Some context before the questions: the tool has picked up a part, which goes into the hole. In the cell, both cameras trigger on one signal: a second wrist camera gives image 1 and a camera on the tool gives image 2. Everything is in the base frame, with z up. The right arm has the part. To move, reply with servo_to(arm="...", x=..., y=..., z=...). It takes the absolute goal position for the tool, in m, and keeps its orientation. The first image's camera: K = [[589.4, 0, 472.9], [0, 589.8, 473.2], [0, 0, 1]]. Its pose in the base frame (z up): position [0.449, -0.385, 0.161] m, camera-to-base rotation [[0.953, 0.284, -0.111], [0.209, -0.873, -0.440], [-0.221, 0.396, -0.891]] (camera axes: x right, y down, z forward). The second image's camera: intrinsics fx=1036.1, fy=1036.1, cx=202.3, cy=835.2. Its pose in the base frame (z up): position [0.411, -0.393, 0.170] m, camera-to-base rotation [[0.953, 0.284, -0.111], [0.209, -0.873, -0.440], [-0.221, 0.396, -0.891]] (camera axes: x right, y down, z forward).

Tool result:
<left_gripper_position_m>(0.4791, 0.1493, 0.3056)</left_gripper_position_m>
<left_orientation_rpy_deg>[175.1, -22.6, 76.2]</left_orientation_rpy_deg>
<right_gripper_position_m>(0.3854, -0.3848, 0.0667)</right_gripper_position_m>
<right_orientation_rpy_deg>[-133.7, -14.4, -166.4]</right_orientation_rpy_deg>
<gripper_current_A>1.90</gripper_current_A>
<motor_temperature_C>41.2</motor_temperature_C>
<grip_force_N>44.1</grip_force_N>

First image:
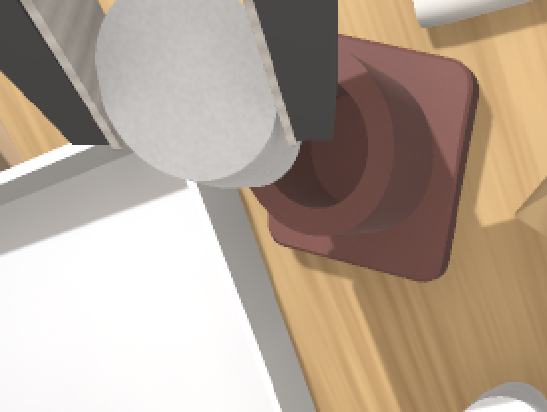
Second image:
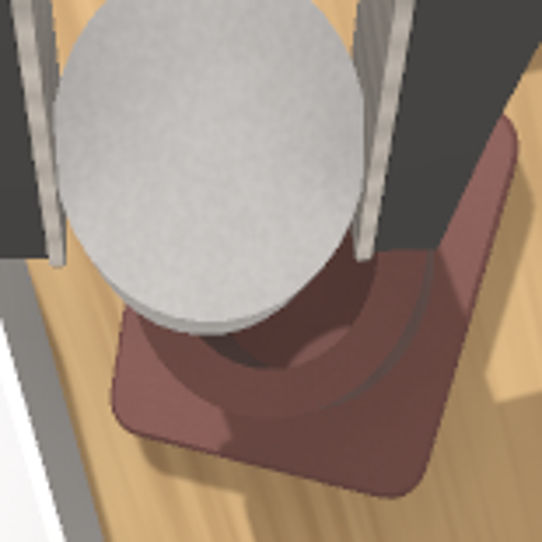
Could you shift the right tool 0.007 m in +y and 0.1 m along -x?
servo_to(arm="right", x=0.2854, y=-0.3778, z=0.0667)
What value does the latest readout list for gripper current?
1.90 A
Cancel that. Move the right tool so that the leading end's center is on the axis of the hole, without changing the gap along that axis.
servo_to(arm="right", x=0.3902, y=-0.3851, z=0.0667)
